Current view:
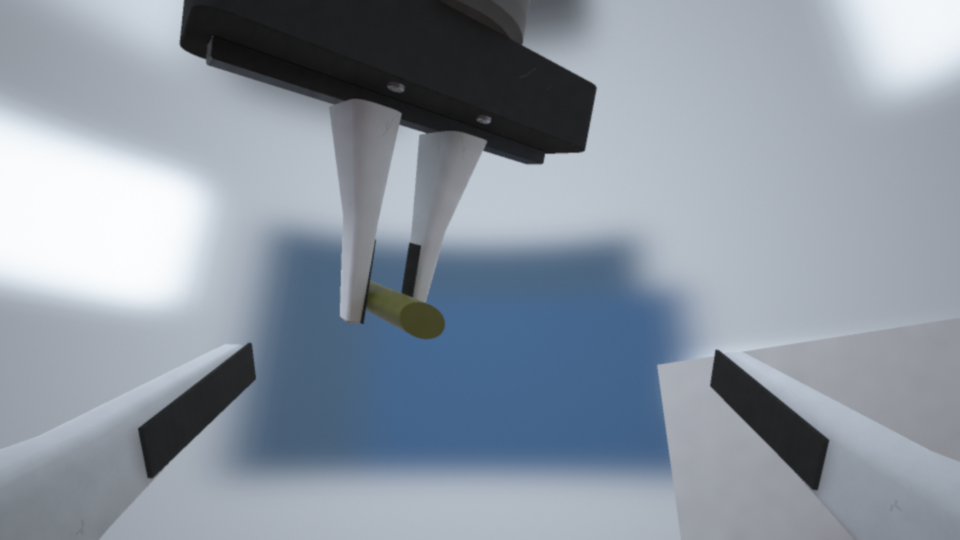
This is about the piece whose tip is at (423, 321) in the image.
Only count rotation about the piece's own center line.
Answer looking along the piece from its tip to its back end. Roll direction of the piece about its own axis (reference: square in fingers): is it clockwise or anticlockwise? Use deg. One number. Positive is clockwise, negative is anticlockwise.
19.0

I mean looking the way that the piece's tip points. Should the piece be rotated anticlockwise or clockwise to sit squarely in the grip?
Clockwise

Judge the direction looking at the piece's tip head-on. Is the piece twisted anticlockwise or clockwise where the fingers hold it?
Clockwise

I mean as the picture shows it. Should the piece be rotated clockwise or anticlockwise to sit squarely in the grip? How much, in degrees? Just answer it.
19.0° anticlockwise
